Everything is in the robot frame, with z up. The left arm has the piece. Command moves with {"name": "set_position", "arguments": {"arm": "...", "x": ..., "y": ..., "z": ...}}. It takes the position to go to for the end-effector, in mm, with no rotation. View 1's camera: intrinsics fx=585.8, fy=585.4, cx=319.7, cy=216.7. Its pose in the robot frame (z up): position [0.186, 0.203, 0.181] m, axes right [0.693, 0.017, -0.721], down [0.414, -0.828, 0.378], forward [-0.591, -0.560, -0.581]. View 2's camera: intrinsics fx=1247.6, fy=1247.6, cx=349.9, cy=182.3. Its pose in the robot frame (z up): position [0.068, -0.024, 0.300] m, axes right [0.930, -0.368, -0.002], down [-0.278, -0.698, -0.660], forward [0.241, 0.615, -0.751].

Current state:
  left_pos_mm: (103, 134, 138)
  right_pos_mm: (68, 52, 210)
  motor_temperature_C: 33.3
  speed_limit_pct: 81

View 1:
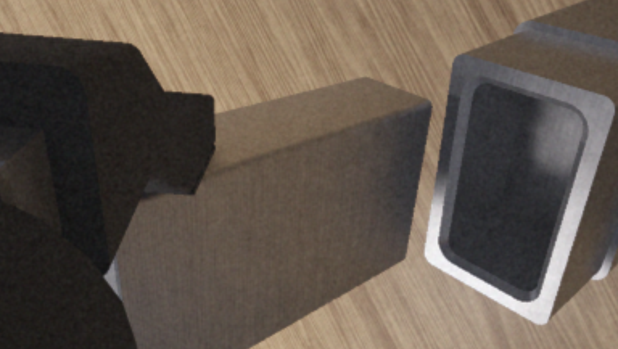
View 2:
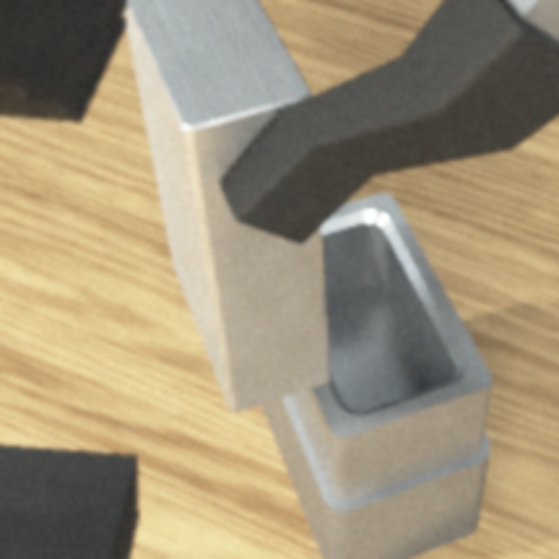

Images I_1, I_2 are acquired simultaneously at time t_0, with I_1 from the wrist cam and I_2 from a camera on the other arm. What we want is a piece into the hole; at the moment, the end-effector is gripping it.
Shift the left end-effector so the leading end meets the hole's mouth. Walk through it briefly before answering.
Now at (103, 134, 138)
Move by (27, 1, -10)
x: 103 + 27 = 130
y: 134 + 1 = 135
z: 138 - 10 = 128
Answer: {"name": "set_position", "arguments": {"arm": "left", "x": 130, "y": 135, "z": 128}}
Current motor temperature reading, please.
33.3 C
